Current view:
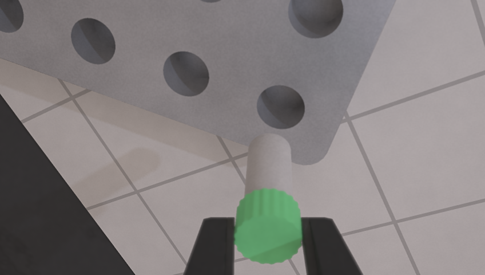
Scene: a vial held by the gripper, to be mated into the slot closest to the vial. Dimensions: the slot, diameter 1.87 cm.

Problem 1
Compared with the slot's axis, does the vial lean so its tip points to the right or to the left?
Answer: left
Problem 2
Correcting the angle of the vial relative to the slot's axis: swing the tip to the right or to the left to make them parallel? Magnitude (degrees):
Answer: right, 9°
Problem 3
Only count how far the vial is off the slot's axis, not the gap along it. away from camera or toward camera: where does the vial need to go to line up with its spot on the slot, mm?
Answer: toward camera, 5 mm
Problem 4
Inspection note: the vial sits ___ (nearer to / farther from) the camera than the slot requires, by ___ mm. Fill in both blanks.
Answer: Farther from, 5 mm
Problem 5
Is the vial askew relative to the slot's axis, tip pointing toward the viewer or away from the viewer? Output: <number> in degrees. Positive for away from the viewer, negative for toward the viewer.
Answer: -1
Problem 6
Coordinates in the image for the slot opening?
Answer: (280, 107)
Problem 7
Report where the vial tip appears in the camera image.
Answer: (269, 149)
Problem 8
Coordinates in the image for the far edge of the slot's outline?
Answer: (274, 127)
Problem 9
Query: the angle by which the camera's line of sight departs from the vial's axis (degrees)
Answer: 34°
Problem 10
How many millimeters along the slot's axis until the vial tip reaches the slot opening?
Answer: 23 mm
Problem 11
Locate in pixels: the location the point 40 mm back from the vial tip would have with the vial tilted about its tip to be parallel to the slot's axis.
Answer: (245, 223)
